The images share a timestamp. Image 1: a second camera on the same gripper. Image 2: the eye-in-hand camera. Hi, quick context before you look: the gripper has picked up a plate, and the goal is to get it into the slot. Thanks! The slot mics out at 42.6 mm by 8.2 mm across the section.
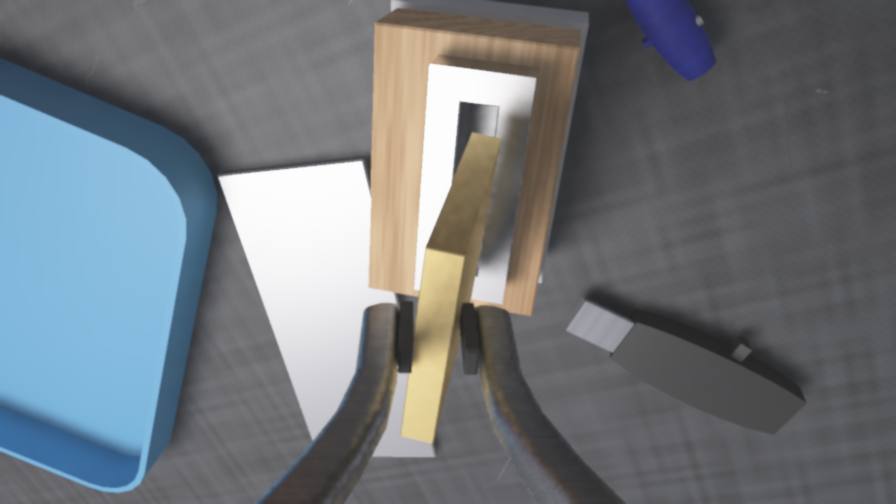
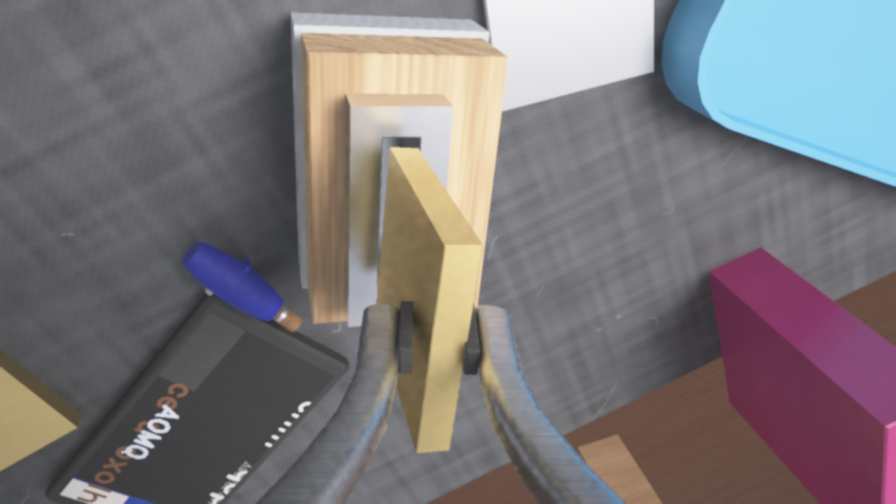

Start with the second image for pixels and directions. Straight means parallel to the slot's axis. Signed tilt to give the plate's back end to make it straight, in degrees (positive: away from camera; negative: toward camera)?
+2°
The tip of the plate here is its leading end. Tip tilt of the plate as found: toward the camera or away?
As found, the tip is tilted 2° away from the camera.
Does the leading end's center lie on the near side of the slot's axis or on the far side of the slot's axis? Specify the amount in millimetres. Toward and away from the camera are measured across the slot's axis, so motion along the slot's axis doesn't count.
2.6 mm to the near side
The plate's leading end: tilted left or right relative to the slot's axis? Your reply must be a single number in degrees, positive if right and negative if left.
-1
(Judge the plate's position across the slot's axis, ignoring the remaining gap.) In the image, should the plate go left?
No
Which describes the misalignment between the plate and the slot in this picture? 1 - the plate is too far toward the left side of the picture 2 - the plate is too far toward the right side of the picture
1
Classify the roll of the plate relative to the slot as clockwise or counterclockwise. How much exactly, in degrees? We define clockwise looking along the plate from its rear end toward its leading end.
3 degrees clockwise
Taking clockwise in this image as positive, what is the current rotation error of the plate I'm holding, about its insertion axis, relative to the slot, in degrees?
+3°
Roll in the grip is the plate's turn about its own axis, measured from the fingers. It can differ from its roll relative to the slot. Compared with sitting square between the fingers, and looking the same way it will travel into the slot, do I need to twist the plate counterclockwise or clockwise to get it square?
counterclockwise
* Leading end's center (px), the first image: (472, 220)
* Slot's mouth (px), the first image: (469, 194)
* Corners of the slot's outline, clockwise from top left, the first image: (460, 102), (497, 107), (477, 275), (444, 270)
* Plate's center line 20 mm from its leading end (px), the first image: (456, 268)
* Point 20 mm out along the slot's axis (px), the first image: (454, 234)
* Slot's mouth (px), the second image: (397, 224)
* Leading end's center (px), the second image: (395, 235)
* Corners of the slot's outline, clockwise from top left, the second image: (383, 138), (420, 138), (409, 299), (377, 301)
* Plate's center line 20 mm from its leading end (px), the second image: (413, 279)
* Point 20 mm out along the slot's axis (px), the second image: (415, 267)
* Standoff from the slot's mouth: 8.7 mm
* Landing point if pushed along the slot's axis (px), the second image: (388, 217)
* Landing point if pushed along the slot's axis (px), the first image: (477, 203)
